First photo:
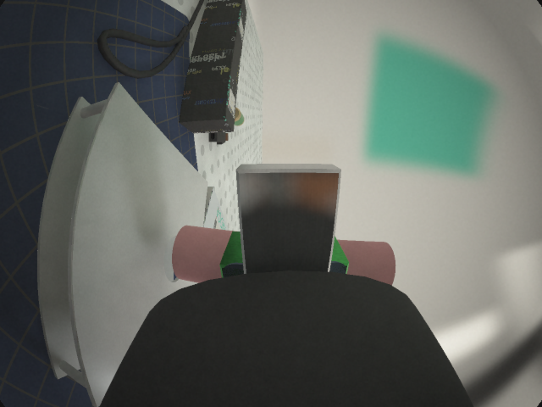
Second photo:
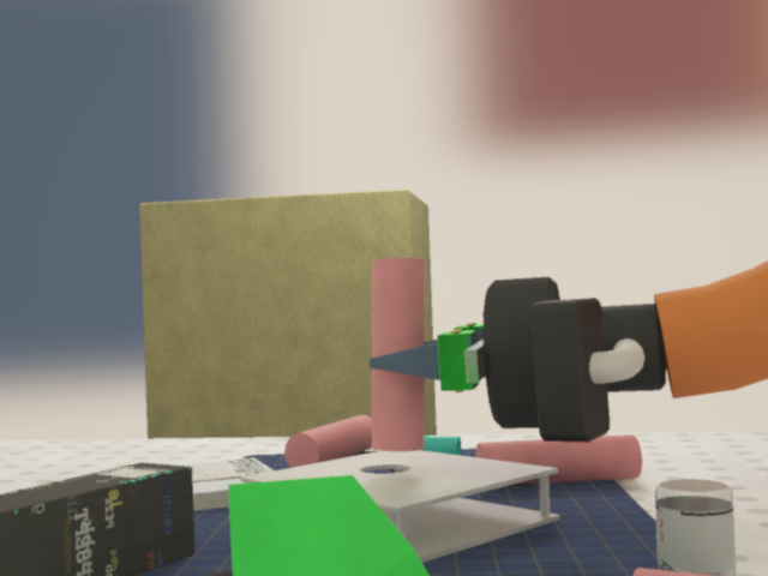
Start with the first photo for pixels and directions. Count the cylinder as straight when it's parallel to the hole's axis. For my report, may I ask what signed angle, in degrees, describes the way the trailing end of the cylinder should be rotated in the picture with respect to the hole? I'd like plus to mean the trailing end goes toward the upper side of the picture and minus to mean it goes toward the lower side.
+3°
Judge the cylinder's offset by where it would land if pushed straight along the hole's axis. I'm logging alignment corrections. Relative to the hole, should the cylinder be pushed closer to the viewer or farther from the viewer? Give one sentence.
It should be pushed farther from the viewer.
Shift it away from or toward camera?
Away
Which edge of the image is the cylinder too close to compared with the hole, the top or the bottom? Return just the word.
top
